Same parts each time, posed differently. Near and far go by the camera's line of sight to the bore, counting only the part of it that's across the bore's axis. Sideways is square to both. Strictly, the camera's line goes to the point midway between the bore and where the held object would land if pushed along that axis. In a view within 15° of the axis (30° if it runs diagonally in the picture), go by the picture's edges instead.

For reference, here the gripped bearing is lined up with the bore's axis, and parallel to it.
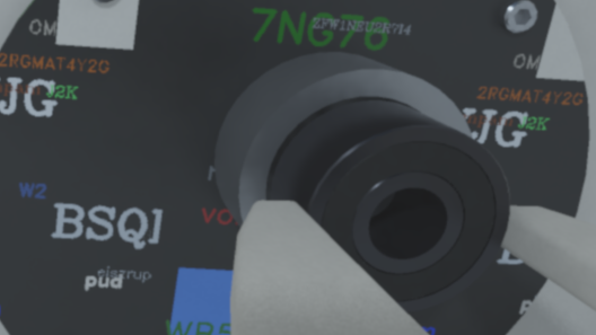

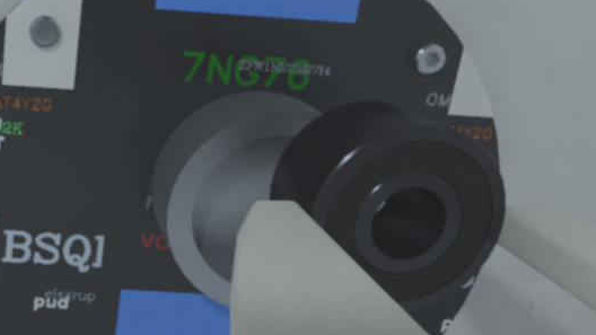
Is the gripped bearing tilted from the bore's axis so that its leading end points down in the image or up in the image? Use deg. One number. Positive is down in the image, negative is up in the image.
+2
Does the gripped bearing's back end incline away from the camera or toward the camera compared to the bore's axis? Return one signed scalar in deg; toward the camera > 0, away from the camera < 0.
-3
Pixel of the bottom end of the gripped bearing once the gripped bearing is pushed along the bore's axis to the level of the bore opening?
x=332, y=168

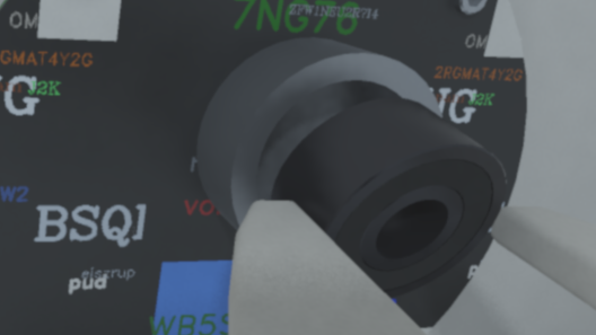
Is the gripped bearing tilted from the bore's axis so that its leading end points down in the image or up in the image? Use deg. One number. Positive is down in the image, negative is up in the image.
-12
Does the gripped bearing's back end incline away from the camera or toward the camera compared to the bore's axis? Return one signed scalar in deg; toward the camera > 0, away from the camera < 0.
-10
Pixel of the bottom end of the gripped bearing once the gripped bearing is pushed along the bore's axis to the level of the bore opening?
x=340, y=166

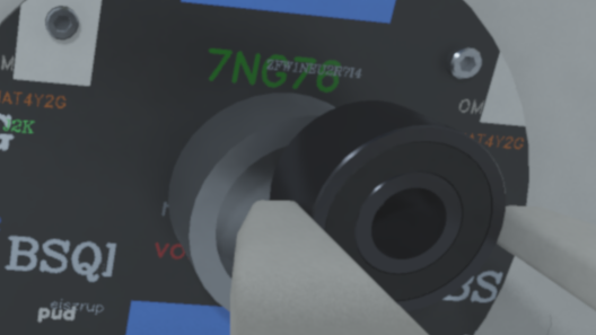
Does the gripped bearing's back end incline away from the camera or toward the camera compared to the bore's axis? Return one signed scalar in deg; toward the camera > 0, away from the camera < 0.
-2
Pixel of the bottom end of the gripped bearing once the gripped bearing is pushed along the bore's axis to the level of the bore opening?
x=352, y=183

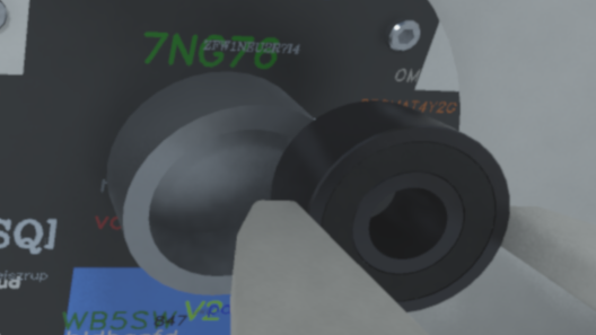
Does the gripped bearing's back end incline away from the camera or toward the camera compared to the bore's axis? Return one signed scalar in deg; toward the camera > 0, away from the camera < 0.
+11
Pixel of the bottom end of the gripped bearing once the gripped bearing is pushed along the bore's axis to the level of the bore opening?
x=345, y=171

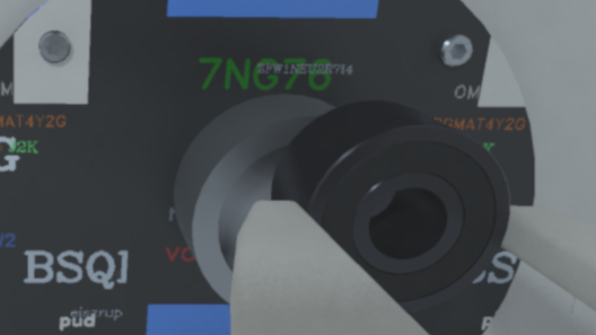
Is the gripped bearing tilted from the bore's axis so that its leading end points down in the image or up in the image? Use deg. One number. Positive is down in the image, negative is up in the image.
0
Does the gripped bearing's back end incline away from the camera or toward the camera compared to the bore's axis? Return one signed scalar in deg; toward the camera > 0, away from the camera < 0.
0
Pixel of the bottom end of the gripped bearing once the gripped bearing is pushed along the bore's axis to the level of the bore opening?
x=347, y=176

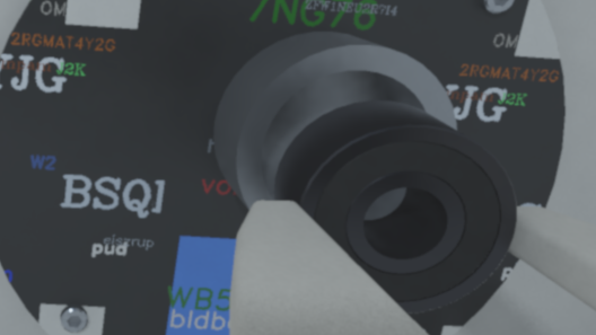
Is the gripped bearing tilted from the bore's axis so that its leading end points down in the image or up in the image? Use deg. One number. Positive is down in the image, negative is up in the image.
-4
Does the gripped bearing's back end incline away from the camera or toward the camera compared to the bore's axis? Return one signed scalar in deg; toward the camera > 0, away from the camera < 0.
+6
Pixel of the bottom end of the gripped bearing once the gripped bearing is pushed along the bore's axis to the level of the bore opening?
x=338, y=165

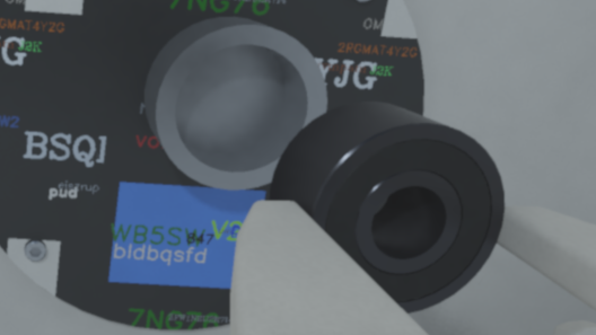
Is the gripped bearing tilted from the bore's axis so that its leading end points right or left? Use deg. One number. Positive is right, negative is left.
-4
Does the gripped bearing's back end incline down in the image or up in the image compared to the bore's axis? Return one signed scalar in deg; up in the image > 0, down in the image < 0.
+1
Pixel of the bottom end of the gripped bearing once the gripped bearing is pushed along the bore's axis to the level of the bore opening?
x=259, y=114
